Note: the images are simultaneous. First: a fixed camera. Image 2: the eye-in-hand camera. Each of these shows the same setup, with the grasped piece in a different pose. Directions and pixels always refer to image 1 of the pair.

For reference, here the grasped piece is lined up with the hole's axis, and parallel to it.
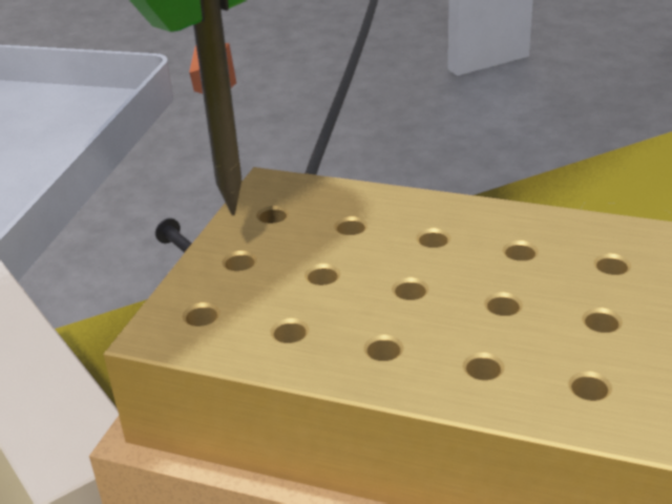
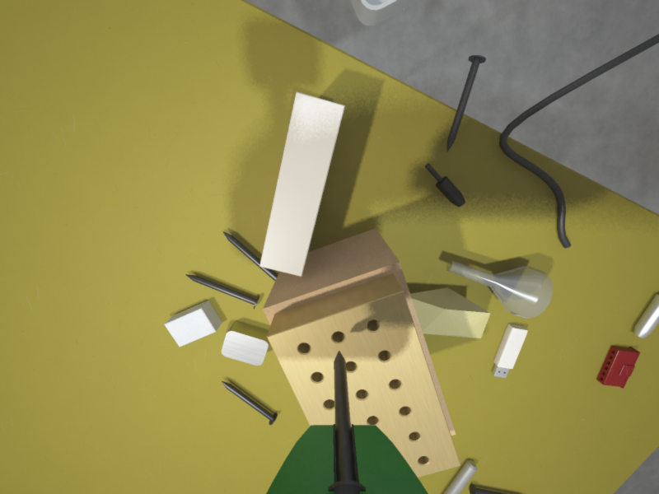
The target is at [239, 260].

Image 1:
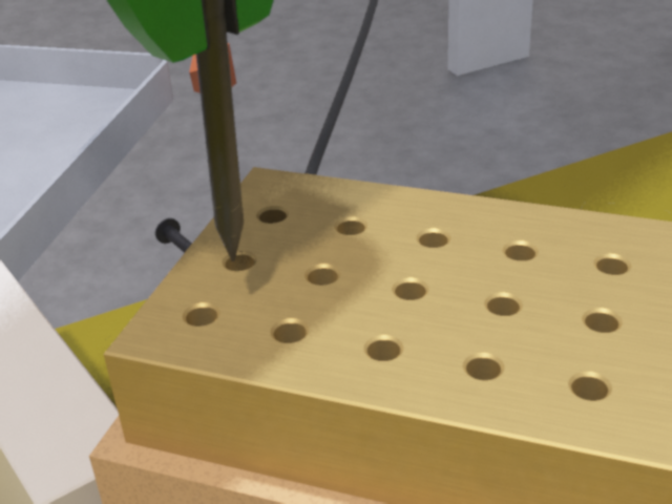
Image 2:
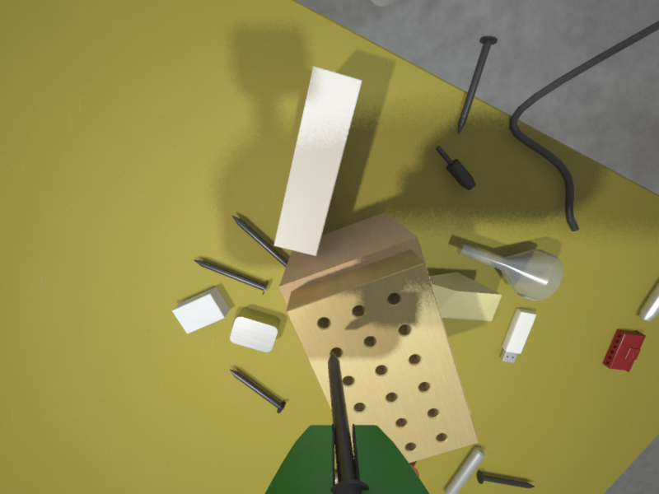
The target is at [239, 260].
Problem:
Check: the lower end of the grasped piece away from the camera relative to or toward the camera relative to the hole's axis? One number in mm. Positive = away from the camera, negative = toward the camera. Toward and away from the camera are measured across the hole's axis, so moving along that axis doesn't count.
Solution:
-19.6
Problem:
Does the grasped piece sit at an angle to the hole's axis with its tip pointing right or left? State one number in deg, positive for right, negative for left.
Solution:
-2
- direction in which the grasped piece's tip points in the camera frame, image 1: [0.03, 0.84, 0.54]
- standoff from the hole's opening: 14.0 mm

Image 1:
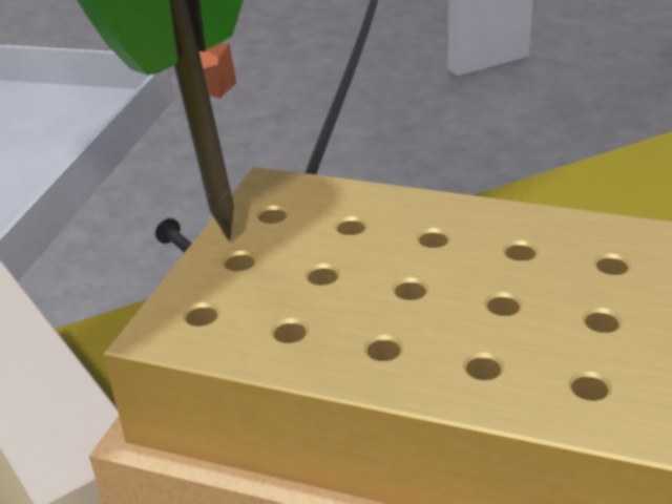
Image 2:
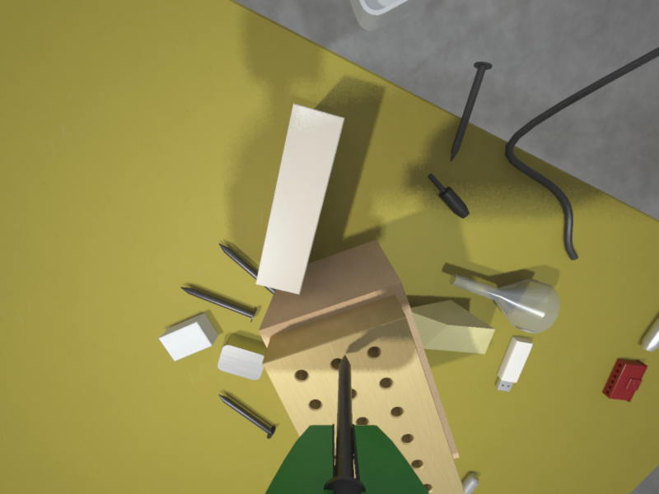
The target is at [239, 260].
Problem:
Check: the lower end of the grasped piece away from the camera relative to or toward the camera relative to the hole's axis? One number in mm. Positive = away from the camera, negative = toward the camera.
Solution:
6.8
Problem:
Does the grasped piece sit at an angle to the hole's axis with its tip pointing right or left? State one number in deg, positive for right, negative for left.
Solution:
5
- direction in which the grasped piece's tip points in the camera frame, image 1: [0.13, 0.81, 0.57]
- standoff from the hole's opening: 1.5 mm
